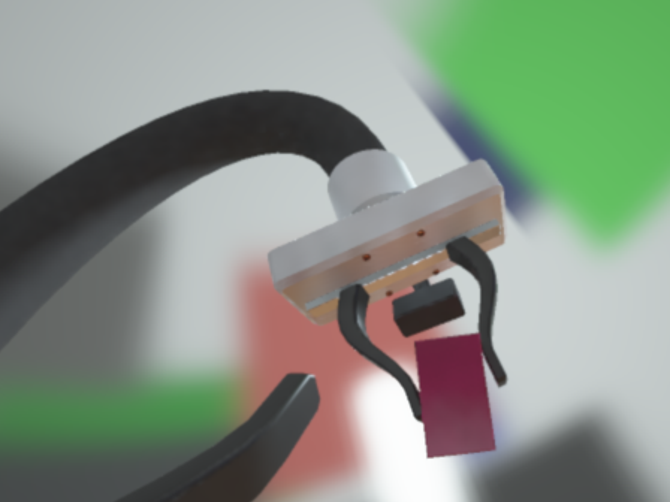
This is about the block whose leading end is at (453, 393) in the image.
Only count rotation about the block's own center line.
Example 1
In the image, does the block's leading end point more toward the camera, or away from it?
Toward
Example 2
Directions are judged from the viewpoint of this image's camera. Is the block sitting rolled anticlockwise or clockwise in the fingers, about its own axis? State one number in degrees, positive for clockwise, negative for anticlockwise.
+17.1
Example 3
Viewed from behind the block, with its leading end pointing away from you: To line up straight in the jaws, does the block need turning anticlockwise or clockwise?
Clockwise
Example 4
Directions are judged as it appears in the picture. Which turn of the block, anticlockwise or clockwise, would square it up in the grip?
Anticlockwise
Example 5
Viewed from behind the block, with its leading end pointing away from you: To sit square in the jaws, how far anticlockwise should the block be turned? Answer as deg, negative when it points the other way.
-17.1
